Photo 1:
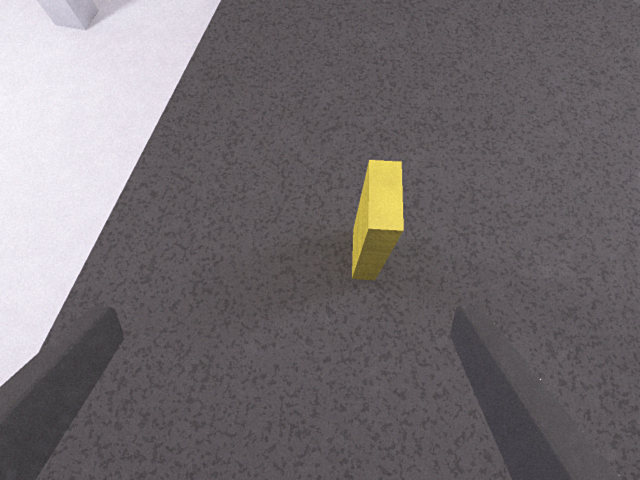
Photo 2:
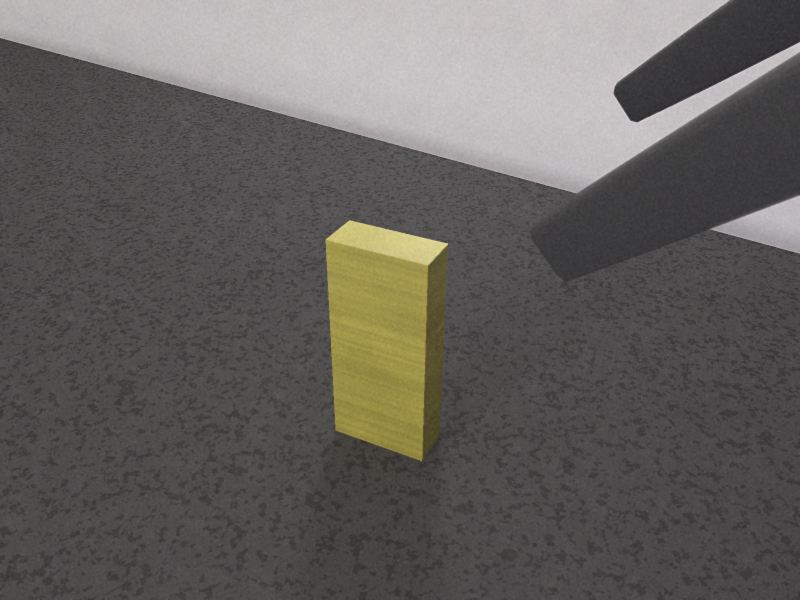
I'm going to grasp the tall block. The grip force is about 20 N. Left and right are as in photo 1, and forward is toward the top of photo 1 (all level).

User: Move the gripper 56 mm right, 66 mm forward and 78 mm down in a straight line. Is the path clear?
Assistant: Yes.
